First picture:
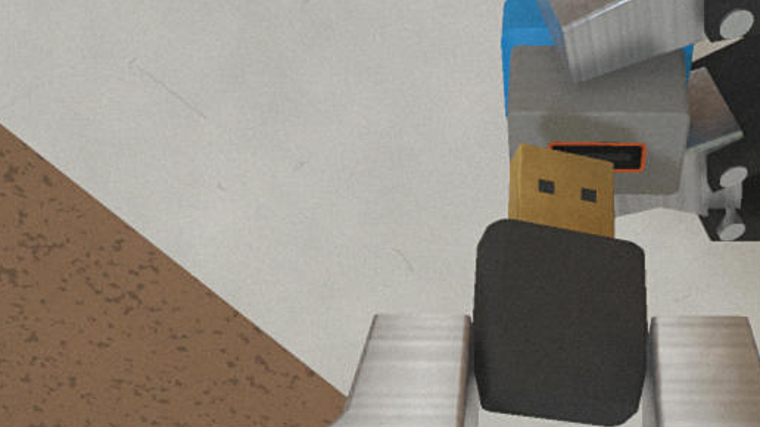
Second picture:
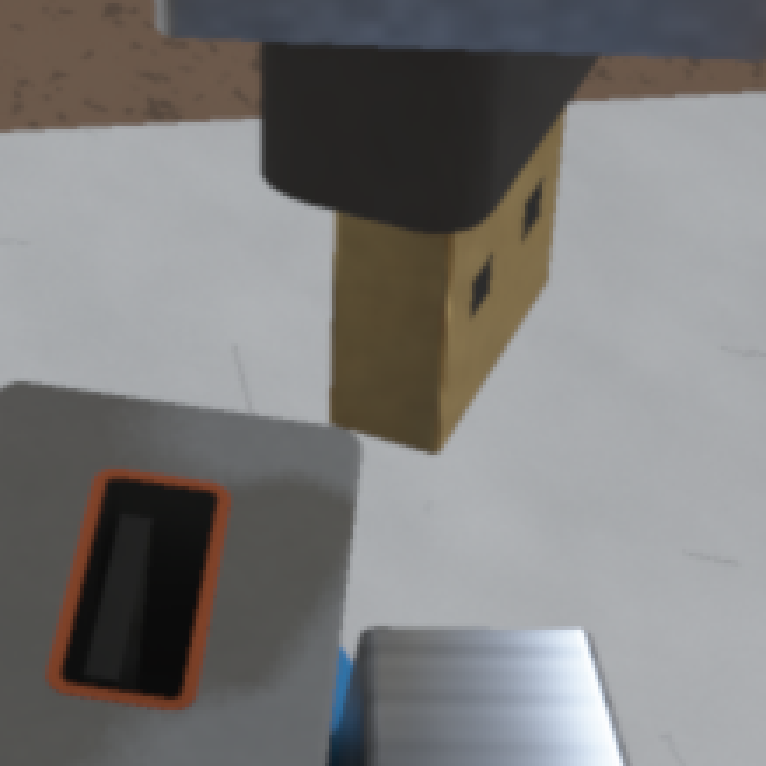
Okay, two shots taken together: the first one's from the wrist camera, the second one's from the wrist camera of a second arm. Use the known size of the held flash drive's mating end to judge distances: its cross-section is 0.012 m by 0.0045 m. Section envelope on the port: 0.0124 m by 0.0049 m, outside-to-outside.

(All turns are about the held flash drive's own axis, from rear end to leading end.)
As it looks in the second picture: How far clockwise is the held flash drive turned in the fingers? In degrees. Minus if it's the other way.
19
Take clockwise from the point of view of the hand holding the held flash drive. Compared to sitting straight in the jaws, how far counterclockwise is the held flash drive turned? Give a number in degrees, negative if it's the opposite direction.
-19
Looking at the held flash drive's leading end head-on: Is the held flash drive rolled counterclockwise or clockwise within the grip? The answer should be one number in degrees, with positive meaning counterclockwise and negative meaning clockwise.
19
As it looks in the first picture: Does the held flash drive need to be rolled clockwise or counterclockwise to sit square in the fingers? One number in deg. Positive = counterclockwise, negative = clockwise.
19
